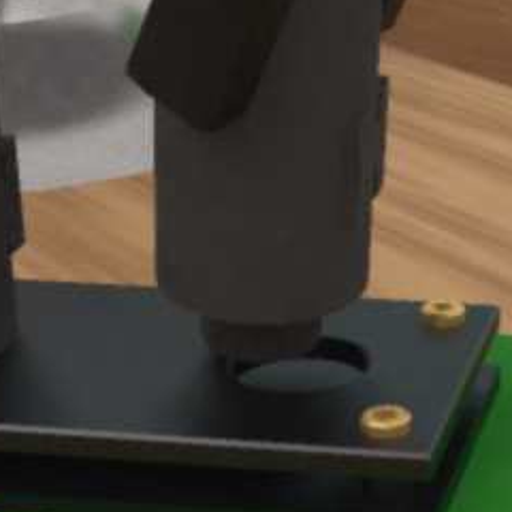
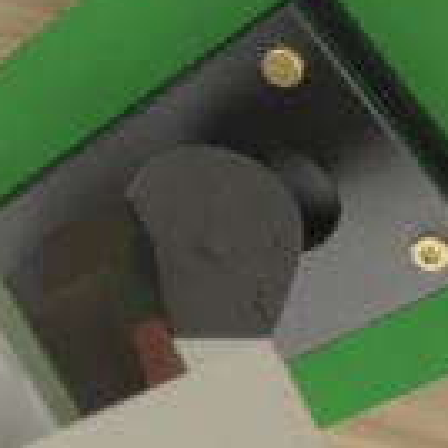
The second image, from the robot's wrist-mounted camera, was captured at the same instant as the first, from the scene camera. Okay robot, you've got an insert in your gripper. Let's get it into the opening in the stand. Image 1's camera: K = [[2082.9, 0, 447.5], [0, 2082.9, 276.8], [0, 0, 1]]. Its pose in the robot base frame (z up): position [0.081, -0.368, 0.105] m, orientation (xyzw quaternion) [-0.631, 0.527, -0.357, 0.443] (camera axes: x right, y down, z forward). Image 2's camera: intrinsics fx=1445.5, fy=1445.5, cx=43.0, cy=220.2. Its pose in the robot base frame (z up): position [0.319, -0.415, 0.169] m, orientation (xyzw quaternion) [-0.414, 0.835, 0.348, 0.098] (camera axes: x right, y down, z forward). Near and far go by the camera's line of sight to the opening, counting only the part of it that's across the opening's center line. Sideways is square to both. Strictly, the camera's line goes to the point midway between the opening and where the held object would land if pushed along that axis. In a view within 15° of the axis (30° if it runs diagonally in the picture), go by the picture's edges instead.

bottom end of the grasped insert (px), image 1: [261, 334]
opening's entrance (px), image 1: [299, 362]
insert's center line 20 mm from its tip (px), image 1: [264, 166]
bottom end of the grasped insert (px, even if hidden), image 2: [225, 195]
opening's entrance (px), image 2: [281, 201]
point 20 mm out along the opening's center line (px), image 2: [225, 285]
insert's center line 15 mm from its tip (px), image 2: [197, 259]
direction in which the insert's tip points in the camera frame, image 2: [0.33, -0.53, 0.78]
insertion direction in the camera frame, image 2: [0.45, -0.50, 0.74]
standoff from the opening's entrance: 1 mm
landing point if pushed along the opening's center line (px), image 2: [228, 191]
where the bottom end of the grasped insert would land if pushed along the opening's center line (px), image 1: [261, 342]
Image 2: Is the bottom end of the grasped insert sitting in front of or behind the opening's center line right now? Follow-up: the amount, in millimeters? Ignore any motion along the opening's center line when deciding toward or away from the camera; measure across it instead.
4 mm behind
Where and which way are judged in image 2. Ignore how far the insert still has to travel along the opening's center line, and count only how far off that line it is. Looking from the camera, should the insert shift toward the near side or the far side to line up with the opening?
Near side
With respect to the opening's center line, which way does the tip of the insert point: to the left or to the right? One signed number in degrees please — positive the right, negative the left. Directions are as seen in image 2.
-6.9
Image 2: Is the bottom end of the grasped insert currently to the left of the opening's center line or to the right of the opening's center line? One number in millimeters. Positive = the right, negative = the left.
-6
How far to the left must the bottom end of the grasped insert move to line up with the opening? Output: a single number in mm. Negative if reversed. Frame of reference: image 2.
-6
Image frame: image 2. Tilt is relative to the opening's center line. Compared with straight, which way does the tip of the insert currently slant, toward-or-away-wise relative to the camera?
Away from the camera
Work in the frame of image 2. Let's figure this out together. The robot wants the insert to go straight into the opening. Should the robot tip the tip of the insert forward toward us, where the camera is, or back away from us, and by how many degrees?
Forward toward us, 3.3 degrees.
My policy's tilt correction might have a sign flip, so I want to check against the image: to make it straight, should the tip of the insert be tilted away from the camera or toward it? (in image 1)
The tip should be tilted toward the camera.
